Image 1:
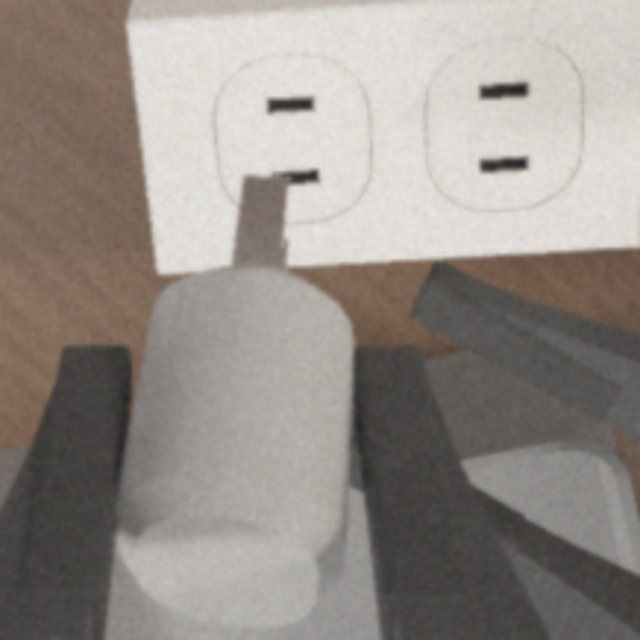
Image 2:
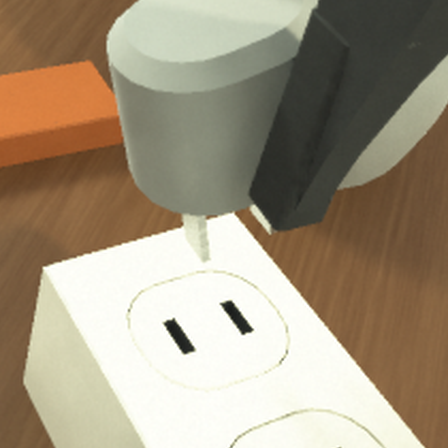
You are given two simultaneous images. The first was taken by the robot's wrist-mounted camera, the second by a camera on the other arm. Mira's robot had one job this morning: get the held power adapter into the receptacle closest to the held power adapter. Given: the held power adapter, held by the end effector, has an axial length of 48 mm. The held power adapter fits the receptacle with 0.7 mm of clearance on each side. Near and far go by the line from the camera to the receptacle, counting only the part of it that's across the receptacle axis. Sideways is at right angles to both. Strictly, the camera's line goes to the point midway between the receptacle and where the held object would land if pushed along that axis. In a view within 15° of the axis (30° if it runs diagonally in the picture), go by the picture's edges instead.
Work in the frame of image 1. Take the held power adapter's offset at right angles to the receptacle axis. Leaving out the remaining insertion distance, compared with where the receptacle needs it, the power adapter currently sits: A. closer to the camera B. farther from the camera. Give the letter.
A
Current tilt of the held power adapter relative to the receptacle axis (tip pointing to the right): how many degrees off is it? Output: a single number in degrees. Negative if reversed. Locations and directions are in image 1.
7
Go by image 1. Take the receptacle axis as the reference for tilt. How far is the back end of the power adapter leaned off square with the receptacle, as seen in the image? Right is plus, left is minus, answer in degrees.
-7°
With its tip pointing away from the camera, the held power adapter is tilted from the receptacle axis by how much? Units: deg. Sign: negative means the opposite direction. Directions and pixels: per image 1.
-17
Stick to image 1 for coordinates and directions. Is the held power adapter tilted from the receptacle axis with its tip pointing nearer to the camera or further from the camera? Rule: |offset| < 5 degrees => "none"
nearer
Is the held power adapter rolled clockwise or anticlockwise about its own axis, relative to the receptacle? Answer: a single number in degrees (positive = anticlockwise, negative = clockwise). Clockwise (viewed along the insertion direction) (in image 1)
-4
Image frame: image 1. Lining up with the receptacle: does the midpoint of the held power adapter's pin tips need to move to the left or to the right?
right
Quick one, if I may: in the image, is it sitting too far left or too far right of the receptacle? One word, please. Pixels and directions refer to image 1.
left
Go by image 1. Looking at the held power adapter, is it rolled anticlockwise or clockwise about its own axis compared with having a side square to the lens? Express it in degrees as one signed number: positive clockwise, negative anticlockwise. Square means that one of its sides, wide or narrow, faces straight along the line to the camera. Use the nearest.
-4
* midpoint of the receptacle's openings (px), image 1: (293, 141)
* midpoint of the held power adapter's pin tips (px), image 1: (266, 208)
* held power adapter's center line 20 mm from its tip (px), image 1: (252, 337)
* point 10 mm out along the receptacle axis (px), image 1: (296, 177)
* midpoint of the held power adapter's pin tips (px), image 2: (231, 236)
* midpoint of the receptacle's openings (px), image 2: (208, 326)
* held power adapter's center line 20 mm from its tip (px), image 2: (224, 155)
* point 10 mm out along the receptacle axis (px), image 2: (222, 293)
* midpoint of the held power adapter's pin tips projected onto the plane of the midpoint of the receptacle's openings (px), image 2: (203, 305)
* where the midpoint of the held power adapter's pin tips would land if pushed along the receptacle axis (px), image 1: (264, 133)
